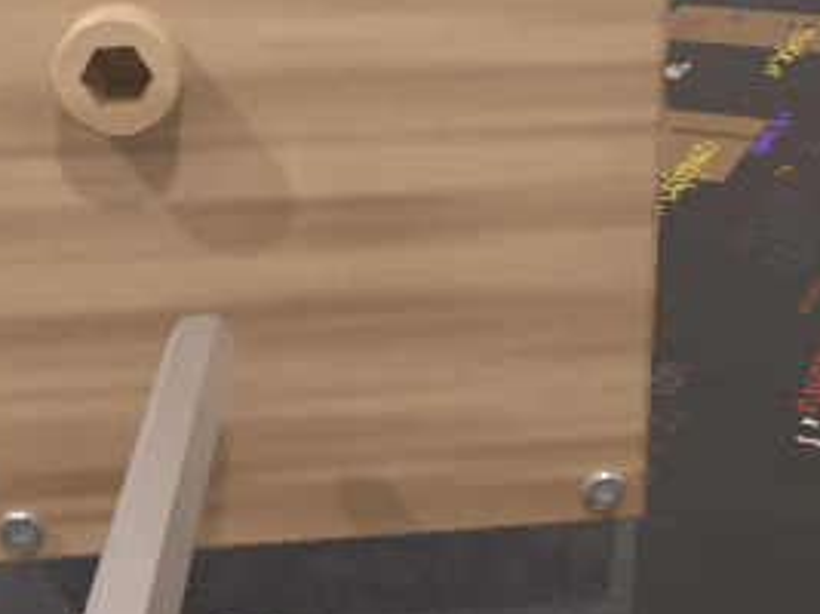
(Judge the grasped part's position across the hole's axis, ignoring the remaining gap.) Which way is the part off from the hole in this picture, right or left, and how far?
Right, 13.0 mm

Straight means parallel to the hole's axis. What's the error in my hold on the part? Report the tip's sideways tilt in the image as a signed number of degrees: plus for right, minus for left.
4.1°

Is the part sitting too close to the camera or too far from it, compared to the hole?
Too far

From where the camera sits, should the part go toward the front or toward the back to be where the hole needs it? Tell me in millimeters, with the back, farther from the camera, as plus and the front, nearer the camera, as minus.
-24.8 mm

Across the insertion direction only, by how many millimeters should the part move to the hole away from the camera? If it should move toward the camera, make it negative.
-24.8 mm

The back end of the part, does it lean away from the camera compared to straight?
Yes

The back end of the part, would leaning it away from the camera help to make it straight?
No
